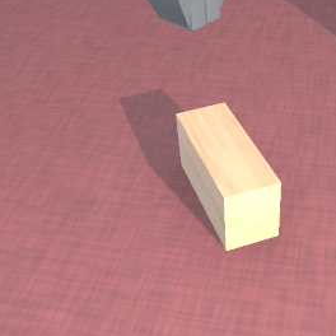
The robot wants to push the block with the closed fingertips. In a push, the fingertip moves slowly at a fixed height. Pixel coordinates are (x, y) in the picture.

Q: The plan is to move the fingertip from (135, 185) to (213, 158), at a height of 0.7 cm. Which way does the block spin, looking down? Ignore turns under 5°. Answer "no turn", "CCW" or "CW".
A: CW
